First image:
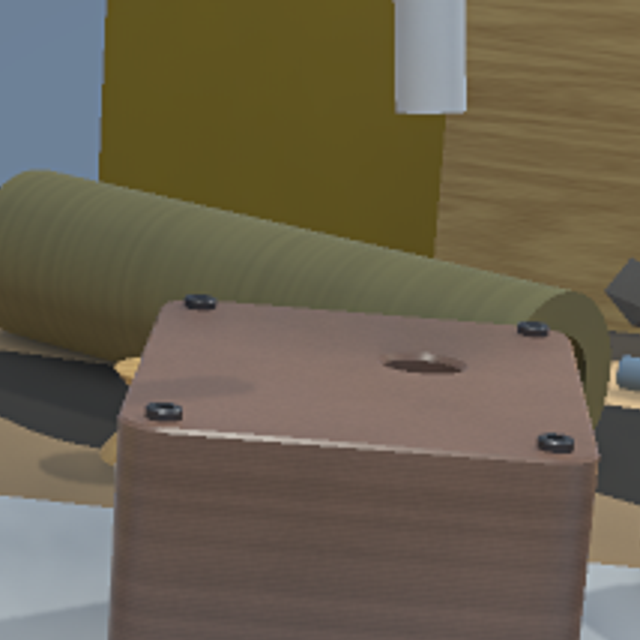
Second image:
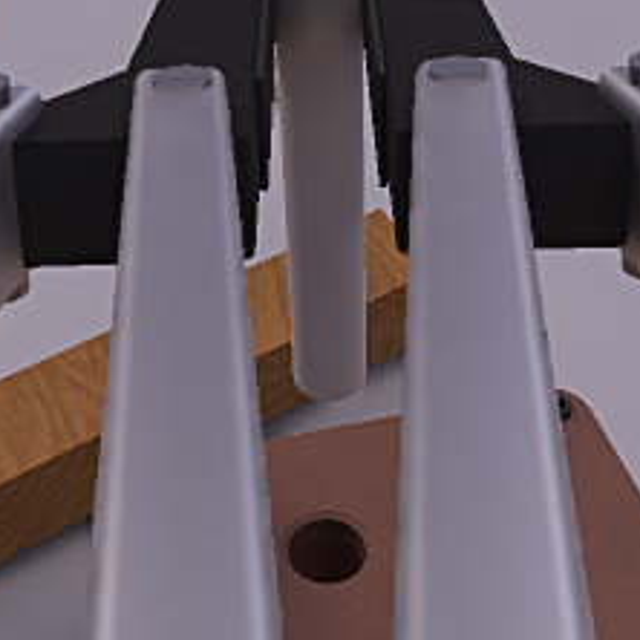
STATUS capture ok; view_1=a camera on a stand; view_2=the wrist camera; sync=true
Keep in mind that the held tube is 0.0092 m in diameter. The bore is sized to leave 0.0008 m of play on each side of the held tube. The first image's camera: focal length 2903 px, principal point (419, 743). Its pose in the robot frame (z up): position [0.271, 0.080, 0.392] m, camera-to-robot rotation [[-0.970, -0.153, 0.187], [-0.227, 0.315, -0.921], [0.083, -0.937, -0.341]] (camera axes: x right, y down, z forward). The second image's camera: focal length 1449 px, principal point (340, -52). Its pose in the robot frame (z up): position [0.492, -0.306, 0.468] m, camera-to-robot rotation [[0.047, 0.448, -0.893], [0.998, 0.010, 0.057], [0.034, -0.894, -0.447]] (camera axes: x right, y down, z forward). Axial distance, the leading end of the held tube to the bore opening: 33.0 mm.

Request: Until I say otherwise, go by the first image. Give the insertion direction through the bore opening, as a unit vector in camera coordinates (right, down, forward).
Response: [-0.08, 0.94, 0.34]
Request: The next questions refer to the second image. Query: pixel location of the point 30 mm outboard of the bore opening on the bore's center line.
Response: (334, 379)
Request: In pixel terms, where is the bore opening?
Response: (327, 546)
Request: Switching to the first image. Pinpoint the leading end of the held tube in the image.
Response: (430, 111)
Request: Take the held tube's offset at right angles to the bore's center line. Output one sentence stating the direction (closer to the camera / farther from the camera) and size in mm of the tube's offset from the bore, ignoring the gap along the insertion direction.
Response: The tube is 1.1 mm farther from the camera.
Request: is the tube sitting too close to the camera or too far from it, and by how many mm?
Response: too far from the camera, 1.1 mm
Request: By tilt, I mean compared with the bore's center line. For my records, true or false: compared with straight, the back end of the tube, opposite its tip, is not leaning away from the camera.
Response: False
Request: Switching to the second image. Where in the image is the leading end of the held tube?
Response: (329, 372)
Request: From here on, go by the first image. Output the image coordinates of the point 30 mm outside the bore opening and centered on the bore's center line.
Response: (441, 136)
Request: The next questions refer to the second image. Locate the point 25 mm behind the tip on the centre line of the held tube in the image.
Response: (325, 226)
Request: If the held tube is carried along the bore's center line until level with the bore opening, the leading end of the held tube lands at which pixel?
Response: (322, 557)
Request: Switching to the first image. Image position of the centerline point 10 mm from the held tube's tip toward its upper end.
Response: (429, 32)
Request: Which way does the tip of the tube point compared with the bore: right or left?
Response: Right
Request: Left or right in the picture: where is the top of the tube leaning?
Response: Left
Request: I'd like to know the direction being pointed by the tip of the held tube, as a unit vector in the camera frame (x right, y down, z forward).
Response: [0.01, 0.96, 0.26]
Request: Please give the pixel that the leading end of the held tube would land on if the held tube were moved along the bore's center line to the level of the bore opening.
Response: (410, 360)
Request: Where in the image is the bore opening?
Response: (422, 363)
